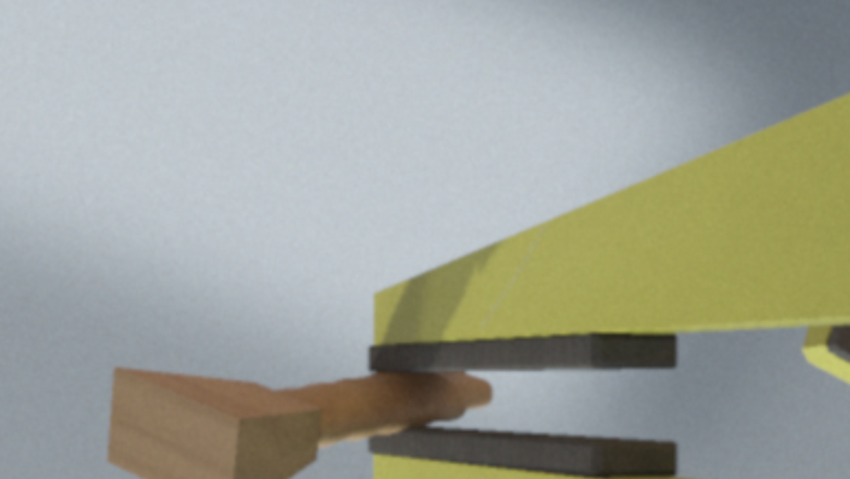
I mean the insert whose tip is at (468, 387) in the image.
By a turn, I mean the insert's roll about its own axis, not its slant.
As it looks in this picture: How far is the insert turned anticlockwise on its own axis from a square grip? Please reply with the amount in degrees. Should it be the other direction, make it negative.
-15

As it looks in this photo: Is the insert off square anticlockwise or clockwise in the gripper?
clockwise

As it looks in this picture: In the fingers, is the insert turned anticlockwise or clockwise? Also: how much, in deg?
15° clockwise

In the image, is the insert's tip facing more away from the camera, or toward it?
away
